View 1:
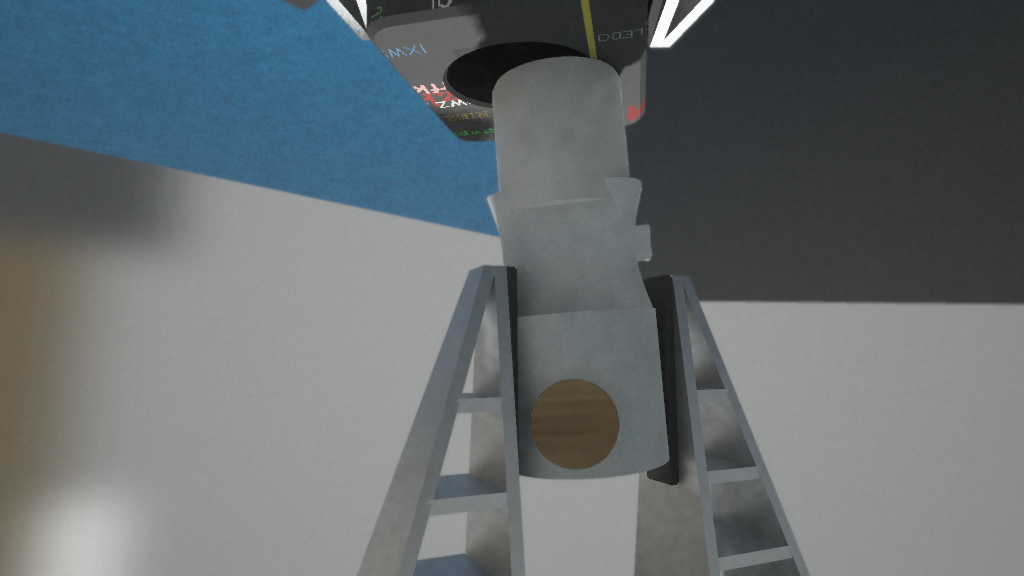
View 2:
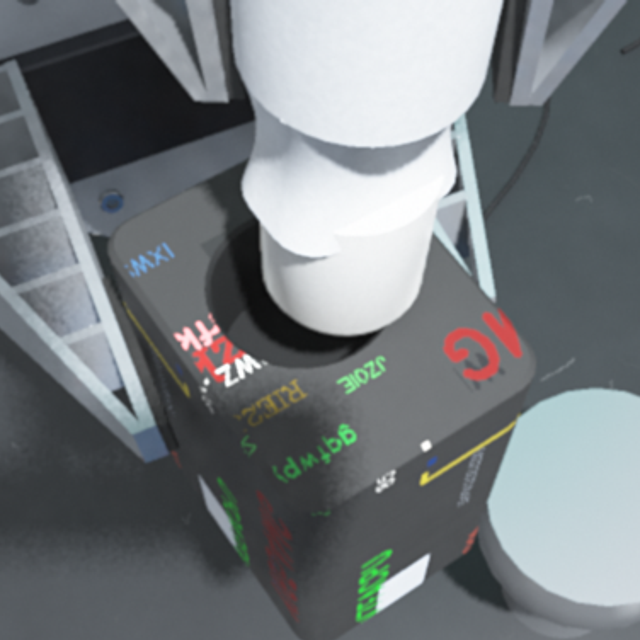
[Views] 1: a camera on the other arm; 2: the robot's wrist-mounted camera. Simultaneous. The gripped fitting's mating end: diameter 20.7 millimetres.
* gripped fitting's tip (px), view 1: [555, 84]
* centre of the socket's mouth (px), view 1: [520, 79]
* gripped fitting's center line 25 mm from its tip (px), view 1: [568, 237]
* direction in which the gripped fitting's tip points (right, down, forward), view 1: [-0.07, -0.99, 0.09]
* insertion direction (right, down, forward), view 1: [-0.04, -0.99, 0.10]
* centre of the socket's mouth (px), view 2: [301, 285]
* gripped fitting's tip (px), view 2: [342, 269]
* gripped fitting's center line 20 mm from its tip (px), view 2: [351, 165]
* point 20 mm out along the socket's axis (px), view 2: [297, 183]
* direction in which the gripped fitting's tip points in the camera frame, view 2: [-0.09, 0.39, 0.91]
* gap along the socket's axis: 0.9 mm
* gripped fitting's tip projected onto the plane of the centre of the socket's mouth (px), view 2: [342, 273]
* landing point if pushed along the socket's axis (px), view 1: [555, 79]

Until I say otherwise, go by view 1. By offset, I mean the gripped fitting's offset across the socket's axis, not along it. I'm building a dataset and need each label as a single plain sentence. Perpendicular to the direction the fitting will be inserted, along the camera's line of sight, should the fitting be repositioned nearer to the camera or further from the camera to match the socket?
It should be repositioned nearer to the camera.

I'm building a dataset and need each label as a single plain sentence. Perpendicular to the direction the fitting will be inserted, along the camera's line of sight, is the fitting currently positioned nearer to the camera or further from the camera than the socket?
It is positioned further from the camera.

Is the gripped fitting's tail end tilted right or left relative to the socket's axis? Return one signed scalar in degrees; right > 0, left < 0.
2

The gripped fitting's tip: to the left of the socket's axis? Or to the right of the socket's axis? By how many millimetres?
5.6 mm right

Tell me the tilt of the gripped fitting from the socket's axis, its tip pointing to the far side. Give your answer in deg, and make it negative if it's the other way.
-1
